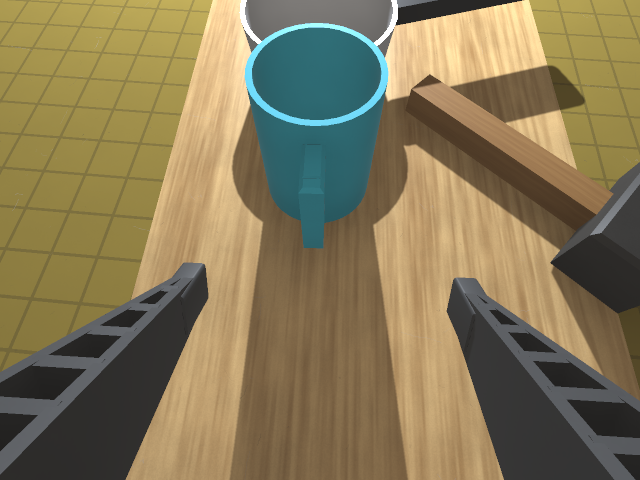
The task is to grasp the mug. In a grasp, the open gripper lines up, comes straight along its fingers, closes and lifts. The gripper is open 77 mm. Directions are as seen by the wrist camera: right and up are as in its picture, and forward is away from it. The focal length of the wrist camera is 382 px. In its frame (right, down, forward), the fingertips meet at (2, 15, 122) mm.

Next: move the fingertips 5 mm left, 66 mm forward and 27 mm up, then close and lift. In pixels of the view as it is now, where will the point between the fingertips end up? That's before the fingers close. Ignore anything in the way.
(315, 216)

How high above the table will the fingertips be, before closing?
66 mm

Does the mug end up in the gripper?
No.

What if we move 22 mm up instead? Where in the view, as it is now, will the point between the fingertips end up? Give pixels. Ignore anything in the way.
(326, 218)

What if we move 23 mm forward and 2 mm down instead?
(326, 286)
